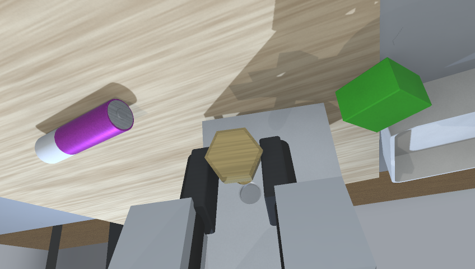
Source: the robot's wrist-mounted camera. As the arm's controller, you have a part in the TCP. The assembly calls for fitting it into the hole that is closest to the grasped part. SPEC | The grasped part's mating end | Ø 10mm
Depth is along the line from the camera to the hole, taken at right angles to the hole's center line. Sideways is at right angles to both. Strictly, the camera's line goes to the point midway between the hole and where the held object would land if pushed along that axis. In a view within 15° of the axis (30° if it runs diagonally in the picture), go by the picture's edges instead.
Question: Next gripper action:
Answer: Tilt the part's back end 13° away from the viewer, pivoting on its tip. Shift the part 1 mm toward the viewer. Then guide it straight in.

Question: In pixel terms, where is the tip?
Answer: [243, 174]

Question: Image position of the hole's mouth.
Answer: [250, 192]

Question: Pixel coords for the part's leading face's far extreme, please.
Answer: [239, 164]

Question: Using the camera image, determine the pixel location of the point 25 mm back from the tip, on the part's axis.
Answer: [239, 165]

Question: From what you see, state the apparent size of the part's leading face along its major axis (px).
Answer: 21 px

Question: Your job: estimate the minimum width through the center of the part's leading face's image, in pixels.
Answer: 21 px

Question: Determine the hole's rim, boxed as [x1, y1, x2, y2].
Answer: [239, 182, 260, 202]

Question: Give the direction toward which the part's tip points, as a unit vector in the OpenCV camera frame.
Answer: [0.08, 0.23, 0.97]

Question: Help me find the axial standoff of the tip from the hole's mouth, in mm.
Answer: 28 mm

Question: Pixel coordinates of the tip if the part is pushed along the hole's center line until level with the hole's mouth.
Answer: [250, 191]
